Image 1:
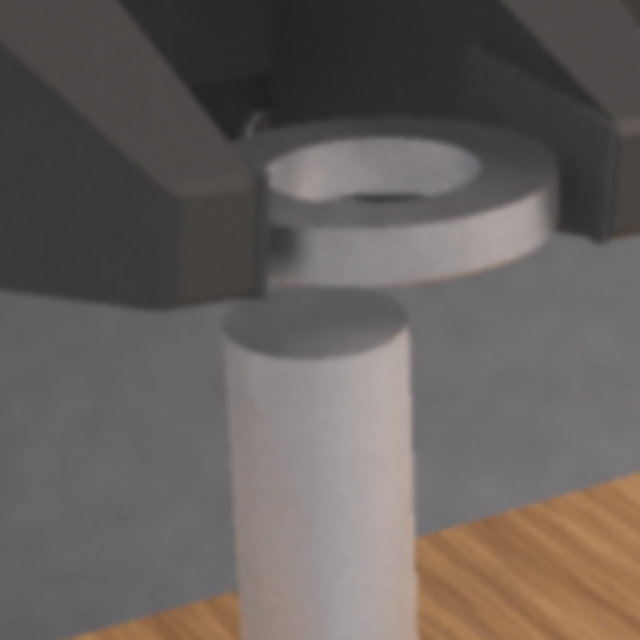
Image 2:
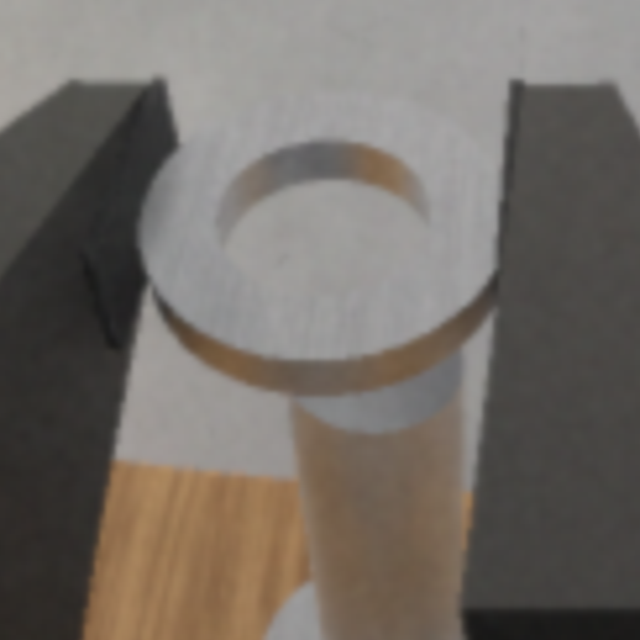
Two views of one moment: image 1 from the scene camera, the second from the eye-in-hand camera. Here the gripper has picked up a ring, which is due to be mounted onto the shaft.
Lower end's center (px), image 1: (374, 225)
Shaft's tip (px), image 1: (315, 320)
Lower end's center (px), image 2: (328, 253)
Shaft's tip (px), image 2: (374, 362)
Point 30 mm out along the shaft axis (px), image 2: (359, 34)
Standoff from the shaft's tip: 8 mm
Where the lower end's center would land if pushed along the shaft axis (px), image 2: (333, 327)
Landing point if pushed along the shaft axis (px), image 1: (377, 325)

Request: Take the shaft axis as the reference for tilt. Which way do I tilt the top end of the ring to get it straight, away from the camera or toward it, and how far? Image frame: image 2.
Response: Away from the camera, 3.6 degrees

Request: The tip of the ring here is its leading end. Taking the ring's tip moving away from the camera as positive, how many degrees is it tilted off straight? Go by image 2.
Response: 3.6°

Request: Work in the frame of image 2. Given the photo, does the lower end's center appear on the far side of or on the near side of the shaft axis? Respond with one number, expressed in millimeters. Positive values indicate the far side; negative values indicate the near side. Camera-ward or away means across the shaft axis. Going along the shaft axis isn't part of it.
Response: +4

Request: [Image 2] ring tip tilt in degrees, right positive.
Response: 2.0

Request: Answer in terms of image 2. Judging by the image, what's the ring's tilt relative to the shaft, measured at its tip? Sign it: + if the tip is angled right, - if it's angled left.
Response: 2.0°
